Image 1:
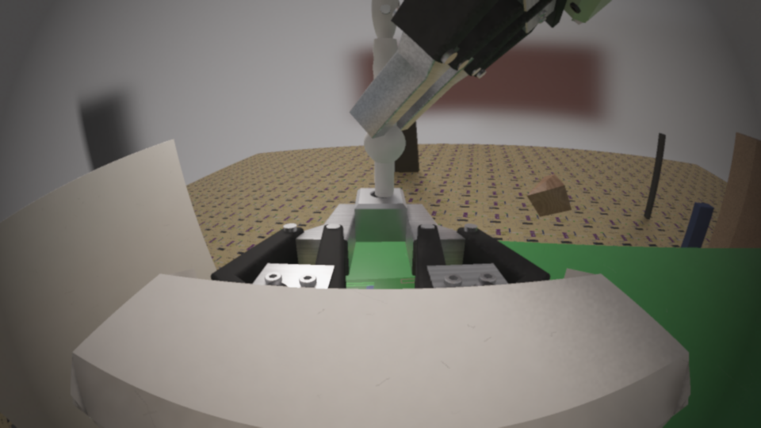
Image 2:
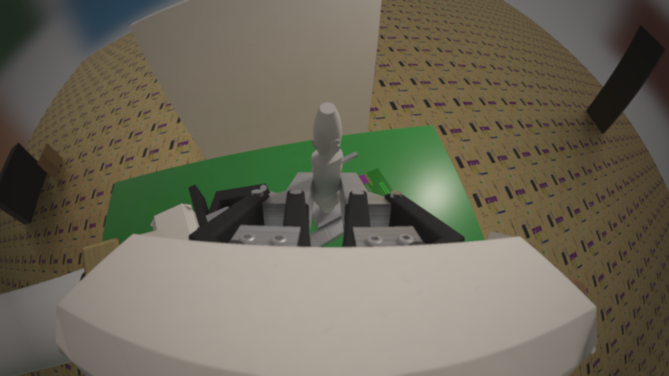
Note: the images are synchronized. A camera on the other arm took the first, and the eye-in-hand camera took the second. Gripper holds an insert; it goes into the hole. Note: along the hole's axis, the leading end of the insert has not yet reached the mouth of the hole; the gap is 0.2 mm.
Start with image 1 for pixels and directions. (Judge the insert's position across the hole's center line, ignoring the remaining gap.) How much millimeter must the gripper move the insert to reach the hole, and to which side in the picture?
1.3 mm to the left
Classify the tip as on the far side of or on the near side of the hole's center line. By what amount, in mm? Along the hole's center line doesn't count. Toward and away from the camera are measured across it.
Near side, 0.7 mm
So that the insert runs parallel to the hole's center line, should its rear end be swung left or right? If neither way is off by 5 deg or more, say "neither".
neither
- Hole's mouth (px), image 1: (381, 193)
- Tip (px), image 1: (384, 194)
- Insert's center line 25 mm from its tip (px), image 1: (384, 136)
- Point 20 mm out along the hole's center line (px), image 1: (381, 148)
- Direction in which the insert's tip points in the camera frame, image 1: [0.00, 0.91, 0.42]
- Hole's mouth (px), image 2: (326, 205)
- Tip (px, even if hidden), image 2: (326, 207)
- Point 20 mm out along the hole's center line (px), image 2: (327, 193)
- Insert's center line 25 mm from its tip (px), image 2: (327, 191)
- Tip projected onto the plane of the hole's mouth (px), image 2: (326, 207)
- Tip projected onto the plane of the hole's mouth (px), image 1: (384, 194)
